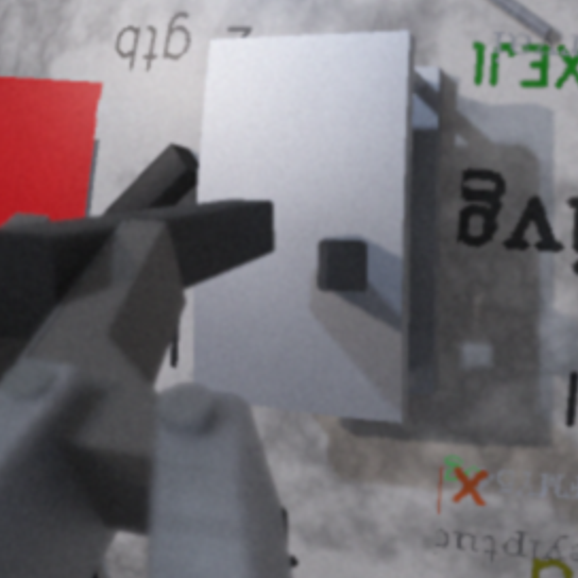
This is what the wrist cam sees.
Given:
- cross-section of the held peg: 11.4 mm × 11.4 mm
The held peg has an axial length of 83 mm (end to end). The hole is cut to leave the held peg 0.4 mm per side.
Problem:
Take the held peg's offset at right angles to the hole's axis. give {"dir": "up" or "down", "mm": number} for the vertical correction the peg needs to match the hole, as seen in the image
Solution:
{"dir": "down", "mm": 8.1}

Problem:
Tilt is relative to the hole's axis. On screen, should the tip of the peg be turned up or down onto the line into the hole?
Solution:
down

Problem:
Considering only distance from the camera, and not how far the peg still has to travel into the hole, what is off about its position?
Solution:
It is too far from the camera

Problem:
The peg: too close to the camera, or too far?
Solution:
Too far

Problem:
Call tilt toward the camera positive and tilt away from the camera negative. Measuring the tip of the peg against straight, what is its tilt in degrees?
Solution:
-9.0°

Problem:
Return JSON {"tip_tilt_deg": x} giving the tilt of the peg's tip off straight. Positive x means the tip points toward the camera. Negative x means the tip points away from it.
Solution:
{"tip_tilt_deg": -9.0}
